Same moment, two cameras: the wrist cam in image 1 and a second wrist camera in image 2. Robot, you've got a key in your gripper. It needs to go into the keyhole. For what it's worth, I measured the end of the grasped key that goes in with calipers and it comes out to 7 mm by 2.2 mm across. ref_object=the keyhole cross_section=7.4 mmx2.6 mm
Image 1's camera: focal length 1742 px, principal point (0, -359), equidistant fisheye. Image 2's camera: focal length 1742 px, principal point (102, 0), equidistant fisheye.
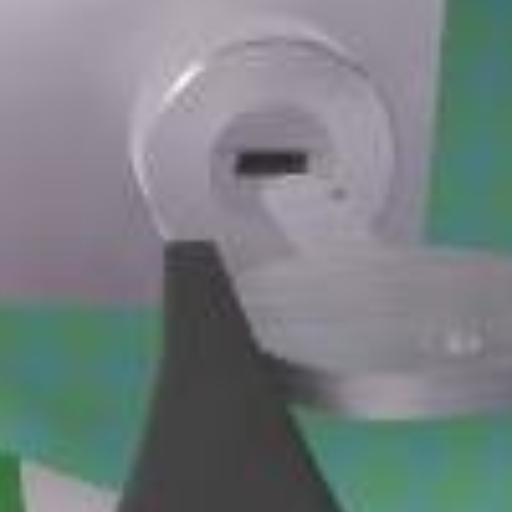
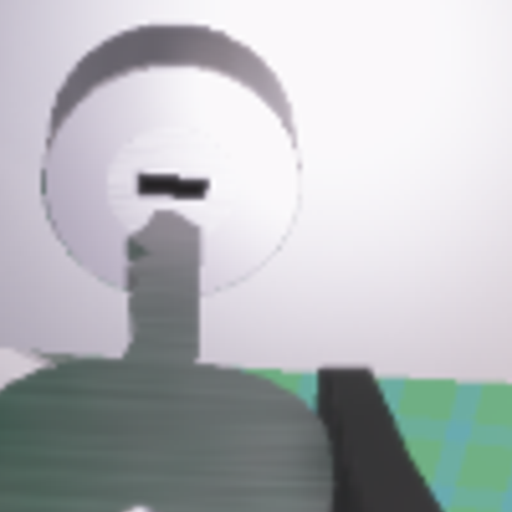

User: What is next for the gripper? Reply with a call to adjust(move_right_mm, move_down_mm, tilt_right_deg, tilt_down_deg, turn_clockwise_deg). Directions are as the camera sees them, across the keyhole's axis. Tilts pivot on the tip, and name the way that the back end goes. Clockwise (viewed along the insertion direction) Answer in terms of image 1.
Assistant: adjust(-0.6, 0.1, -1, 2, 3)
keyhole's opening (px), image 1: (272, 163)
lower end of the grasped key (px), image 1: (293, 184)
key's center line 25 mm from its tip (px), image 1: (360, 262)
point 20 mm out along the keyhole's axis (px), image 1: (314, 227)
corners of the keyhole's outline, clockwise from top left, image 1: (237, 151), (309, 151), (307, 175), (235, 175)
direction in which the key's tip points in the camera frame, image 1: [-0.06, 0.04, 1.00]
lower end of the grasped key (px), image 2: (165, 220)
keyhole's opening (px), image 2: (172, 186)
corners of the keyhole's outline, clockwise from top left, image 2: (136, 171), (210, 177), (207, 200), (134, 195)
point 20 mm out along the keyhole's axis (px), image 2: (171, 281)
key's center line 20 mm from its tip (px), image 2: (157, 331)
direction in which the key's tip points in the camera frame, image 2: [0.06, -0.36, 0.93]
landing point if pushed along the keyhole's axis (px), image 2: (165, 187)
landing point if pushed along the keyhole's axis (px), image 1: (278, 162)
